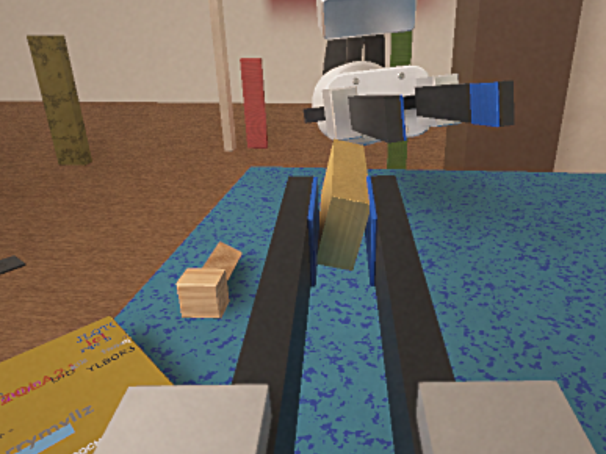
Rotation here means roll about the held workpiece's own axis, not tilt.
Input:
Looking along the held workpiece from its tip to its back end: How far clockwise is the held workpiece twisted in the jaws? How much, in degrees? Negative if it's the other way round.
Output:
-13.4
